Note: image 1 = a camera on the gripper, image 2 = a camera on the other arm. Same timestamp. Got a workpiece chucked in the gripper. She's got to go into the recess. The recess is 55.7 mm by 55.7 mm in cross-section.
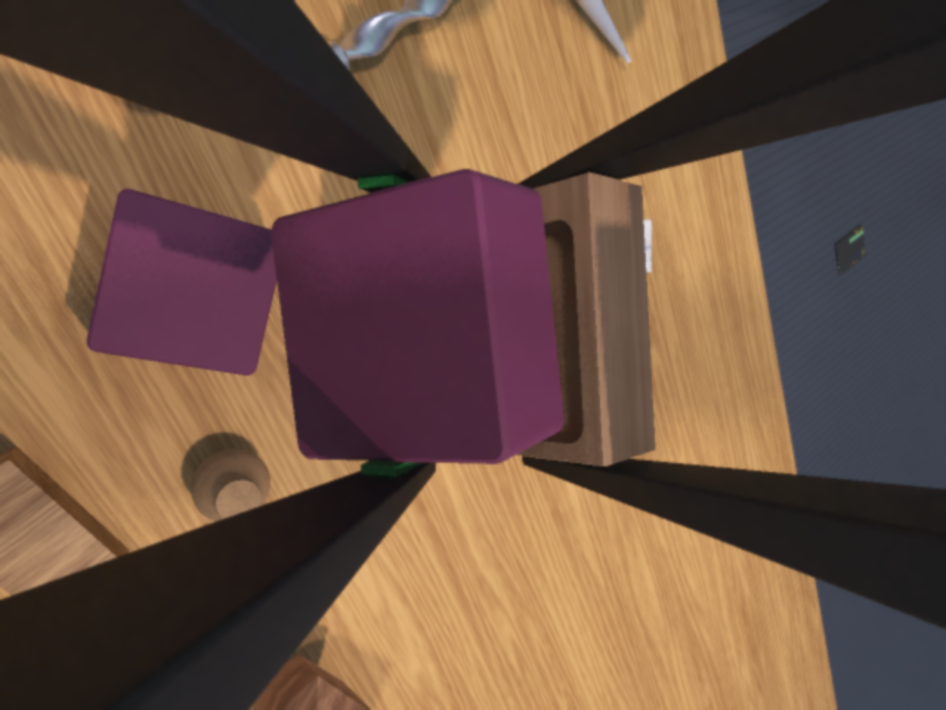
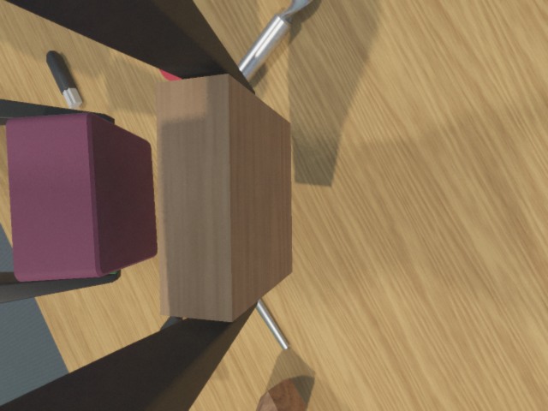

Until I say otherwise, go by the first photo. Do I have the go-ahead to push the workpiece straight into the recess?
No. Swing the workpiece's rear end 3 degrees up in the image and 16 degrees away from the camera, pivoting on its leading end. Shift the workpiece 4.0 mm down in the image and 11.7 mm away from the camera. Then push it straight in.
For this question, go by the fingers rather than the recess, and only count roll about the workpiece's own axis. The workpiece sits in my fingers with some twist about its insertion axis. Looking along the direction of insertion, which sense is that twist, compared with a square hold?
Counterclockwise
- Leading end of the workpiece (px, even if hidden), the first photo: (450, 322)
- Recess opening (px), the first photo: (496, 336)
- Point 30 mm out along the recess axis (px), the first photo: (409, 340)
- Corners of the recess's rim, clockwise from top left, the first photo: (425, 250), (572, 215), (584, 445), (436, 430)
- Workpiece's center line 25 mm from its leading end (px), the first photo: (382, 329)
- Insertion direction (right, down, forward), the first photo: [0.72, -0.06, 0.69]
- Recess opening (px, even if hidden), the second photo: (209, 205)
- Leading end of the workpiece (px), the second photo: (130, 196)
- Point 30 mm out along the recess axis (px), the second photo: (144, 205)
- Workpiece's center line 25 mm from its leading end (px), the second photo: (65, 201)
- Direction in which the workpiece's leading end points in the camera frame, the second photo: [1.00, -0.07, -0.03]
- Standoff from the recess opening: 27.1 mm
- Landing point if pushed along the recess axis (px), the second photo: (193, 195)
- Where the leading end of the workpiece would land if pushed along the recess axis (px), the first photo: (527, 320)
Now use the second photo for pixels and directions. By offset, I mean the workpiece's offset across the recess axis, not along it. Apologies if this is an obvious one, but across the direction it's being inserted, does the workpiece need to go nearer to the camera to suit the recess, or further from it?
further
